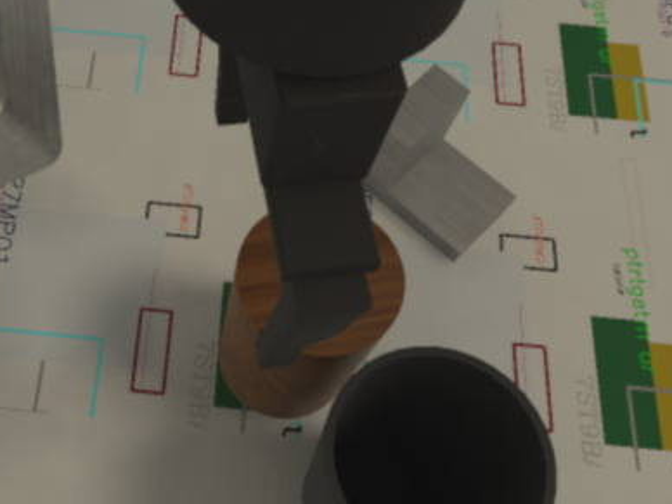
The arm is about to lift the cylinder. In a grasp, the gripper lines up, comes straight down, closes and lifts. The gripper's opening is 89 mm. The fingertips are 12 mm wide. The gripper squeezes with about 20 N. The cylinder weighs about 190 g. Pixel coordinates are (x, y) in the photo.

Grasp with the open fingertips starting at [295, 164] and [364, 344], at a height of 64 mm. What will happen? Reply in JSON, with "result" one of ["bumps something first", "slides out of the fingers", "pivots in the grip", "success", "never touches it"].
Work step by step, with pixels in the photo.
Way in: a finger hits the cylinder at [399, 312].
Answer: {"result": "bumps something first"}
